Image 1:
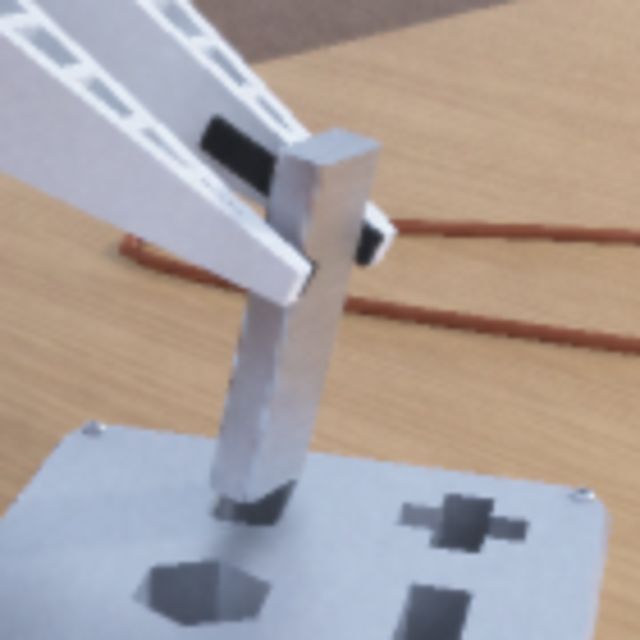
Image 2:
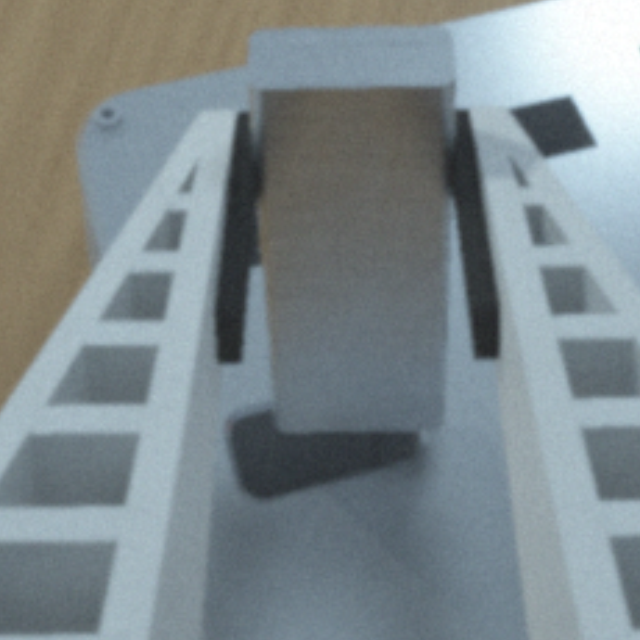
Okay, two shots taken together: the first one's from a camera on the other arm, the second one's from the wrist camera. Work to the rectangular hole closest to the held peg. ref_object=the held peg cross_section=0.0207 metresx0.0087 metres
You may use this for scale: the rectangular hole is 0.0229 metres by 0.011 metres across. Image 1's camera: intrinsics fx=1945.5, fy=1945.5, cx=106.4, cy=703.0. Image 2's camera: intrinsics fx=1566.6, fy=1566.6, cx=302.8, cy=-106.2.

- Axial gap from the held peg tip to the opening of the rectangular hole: 5.0 mm
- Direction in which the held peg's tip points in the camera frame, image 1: [-0.16, 0.83, 0.53]
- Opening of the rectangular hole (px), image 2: (325, 434)
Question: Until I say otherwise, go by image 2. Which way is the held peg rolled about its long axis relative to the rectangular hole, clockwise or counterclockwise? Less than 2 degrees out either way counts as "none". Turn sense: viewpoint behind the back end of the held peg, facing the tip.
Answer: Clockwise
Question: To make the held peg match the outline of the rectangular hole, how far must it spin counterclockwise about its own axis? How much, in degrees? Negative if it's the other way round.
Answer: 17
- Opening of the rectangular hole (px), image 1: (254, 493)
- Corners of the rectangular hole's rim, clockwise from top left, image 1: (238, 462), (299, 470), (271, 526), (208, 516)
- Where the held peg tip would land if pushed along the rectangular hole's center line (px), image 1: (254, 504)
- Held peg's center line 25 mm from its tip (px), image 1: (287, 341)
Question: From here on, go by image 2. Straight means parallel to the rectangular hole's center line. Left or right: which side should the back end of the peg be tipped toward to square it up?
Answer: Right
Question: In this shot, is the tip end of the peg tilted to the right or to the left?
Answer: It's tilted to the right.
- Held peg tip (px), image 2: (358, 399)
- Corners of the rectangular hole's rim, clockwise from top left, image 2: (224, 418), (398, 371), (428, 451), (248, 501)
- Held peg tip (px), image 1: (255, 477)
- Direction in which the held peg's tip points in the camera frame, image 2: [0.03, 0.80, 0.61]
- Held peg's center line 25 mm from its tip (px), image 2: (355, 266)
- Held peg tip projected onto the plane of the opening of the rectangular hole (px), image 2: (356, 419)
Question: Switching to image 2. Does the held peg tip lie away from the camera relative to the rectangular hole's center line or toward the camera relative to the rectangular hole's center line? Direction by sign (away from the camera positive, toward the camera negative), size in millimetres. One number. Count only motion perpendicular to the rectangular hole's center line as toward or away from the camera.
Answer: 2.5
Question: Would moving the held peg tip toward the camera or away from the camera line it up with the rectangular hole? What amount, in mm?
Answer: 2.5 mm toward
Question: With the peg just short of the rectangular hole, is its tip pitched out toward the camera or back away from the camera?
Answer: Out toward the camera
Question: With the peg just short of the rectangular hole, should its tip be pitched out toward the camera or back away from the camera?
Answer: Back away from the camera
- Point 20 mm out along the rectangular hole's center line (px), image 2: (333, 352)
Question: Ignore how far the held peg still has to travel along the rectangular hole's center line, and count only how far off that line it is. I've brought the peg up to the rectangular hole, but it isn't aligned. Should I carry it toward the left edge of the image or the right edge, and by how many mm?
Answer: The left edge, 3.6 mm
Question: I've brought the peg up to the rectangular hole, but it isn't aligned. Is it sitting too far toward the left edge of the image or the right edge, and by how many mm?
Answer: The right edge, 3.6 mm
